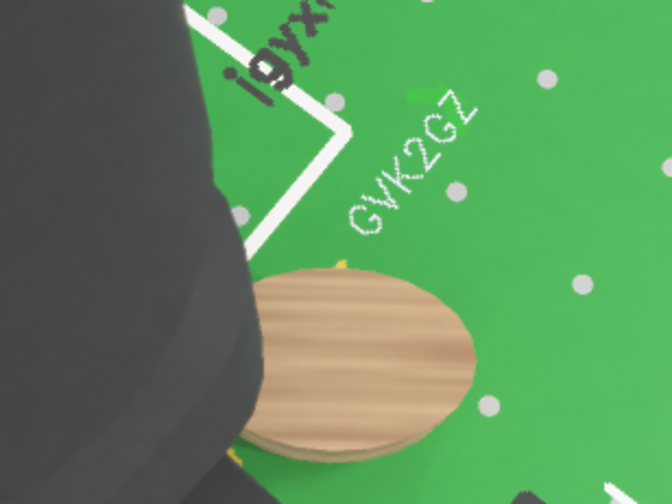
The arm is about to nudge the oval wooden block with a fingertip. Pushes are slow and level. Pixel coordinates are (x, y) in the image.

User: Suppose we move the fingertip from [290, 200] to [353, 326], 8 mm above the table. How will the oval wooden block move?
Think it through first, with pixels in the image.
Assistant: In the image, it goes mostly down.
The center of mass is at [332, 370]. Projected to the push's height, it's at [331, 374].
The push's line passes right of the center of mass.
Pushing down, right of the center of mass, turns it clockwise.
Answer: It slides, and turns clockwise by about 25° (seen from above).
